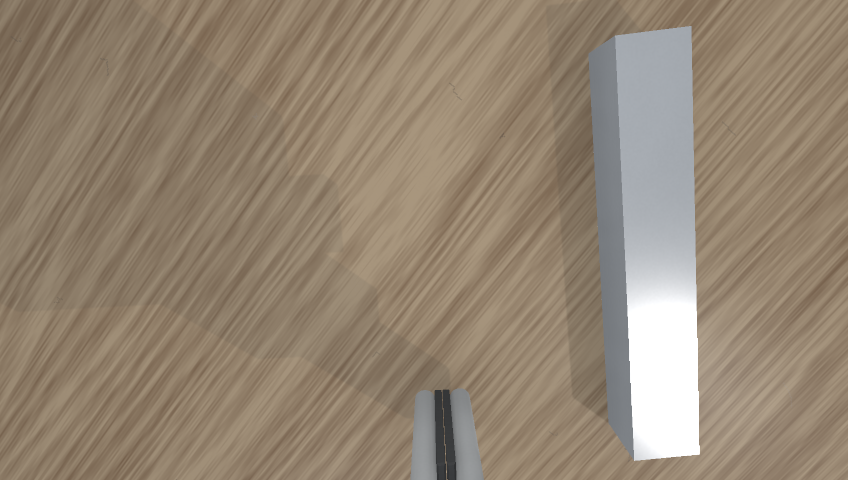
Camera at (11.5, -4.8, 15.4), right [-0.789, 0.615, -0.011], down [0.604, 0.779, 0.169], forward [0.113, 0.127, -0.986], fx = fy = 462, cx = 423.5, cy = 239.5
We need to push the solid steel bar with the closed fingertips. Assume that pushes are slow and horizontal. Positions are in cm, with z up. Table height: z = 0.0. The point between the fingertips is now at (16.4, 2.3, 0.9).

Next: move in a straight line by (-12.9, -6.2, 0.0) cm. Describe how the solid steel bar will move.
It slides, and turns clockwise by about 15° (seen from above).

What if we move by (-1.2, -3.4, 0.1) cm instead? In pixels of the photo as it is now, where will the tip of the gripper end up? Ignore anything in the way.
(408, 322)

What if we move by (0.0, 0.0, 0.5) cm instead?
(443, 424)

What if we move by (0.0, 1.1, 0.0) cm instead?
(464, 440)
